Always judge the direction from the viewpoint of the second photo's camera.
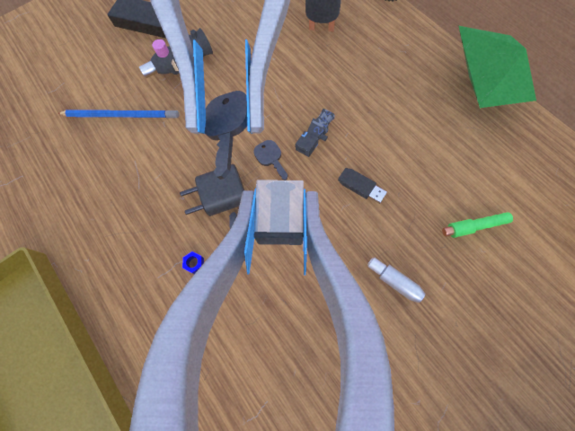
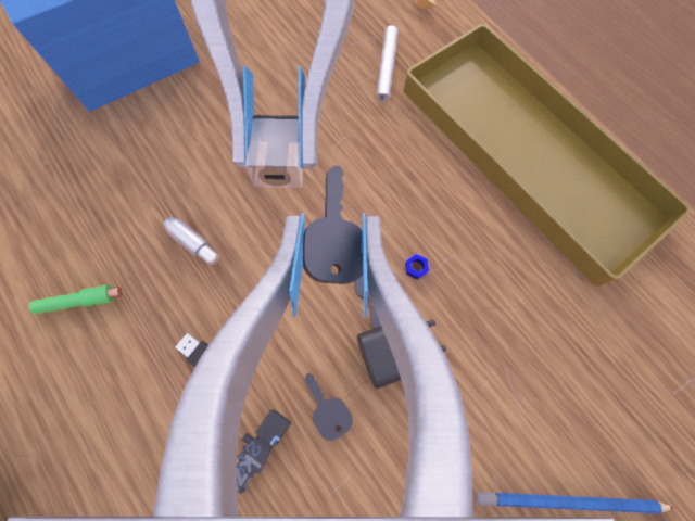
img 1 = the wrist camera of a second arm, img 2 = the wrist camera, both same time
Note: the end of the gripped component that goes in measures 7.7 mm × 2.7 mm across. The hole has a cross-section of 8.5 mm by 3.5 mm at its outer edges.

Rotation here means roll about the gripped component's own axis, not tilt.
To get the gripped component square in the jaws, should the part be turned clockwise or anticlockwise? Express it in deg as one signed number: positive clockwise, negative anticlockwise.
-21
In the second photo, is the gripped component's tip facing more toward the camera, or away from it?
away
